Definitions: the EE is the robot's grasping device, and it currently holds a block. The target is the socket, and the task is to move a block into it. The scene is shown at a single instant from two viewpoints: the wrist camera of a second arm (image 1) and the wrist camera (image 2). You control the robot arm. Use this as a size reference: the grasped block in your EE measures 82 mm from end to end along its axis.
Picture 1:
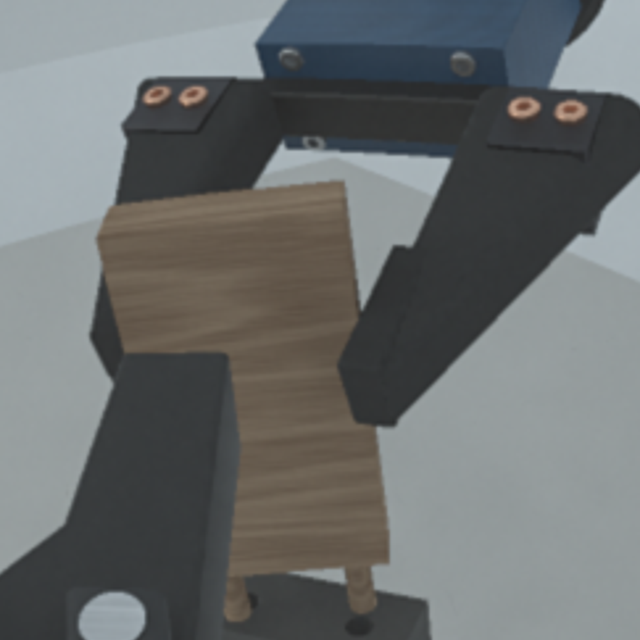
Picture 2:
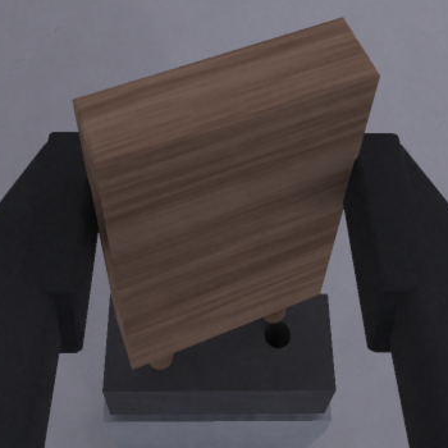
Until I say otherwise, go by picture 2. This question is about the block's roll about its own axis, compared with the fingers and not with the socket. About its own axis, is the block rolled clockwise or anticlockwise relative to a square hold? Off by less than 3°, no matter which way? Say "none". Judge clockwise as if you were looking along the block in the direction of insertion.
anticlockwise

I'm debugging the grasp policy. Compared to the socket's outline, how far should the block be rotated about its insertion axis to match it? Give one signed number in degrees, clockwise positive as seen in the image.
21°

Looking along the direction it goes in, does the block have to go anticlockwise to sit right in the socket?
No

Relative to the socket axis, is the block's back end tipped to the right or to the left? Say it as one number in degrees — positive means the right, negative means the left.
0

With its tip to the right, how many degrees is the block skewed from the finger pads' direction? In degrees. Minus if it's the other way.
0

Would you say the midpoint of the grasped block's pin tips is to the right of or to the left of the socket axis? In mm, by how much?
0 mm

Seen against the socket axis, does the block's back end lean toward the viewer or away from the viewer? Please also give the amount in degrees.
away, 3°
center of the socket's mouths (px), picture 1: (301, 614)
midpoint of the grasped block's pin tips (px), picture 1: (300, 610)
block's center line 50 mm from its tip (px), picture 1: (255, 388)
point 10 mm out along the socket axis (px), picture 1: (294, 573)
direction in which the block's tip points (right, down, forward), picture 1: [0.10, 0.78, 0.62]
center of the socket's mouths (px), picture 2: (217, 334)
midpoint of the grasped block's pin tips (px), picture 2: (217, 333)
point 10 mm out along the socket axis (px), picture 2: (218, 317)
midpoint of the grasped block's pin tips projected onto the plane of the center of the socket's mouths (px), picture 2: (217, 335)
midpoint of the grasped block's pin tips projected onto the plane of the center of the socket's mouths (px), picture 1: (301, 613)

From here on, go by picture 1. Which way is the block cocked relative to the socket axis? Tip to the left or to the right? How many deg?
right, 1°

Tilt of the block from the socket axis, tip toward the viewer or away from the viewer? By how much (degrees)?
away, 2°

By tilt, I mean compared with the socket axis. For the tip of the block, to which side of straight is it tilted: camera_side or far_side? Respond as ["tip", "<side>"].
["tip", "far_side"]
